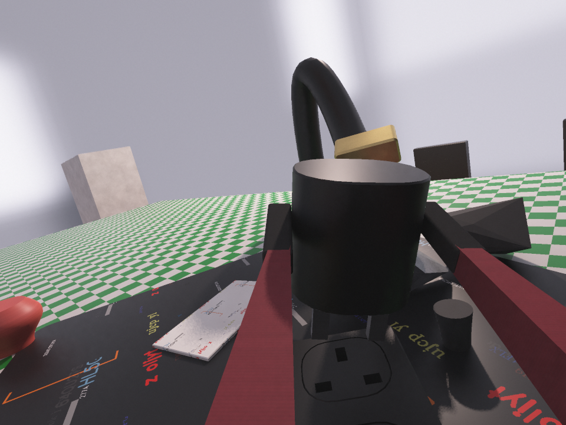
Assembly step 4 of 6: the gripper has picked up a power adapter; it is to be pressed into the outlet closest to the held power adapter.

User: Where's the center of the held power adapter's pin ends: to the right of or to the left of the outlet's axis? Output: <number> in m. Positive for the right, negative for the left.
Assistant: 0.0034
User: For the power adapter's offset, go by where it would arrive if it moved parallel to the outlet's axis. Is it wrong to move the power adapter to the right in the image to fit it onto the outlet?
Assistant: Yes
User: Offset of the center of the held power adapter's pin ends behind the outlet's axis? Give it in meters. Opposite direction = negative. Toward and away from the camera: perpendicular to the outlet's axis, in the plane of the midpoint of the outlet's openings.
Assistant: -0.0060
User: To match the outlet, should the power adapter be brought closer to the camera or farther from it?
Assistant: Farther
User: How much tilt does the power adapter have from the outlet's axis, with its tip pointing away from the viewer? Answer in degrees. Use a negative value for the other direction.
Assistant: 1
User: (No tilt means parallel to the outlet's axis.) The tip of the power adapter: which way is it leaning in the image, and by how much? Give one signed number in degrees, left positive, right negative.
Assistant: 14°
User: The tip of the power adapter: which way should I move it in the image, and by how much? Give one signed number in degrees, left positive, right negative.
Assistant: -14°
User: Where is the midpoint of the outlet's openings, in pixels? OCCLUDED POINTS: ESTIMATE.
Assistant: (343, 366)
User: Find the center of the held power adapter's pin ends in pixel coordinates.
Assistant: (342, 321)
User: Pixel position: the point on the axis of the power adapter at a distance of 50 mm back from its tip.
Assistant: (353, 210)
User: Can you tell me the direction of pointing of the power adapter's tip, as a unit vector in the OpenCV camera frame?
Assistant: [-0.02, 0.94, 0.33]
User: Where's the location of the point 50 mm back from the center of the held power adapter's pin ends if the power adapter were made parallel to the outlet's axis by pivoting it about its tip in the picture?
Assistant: (321, 211)
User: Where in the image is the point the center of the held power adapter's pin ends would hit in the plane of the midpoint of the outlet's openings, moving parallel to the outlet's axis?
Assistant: (353, 375)
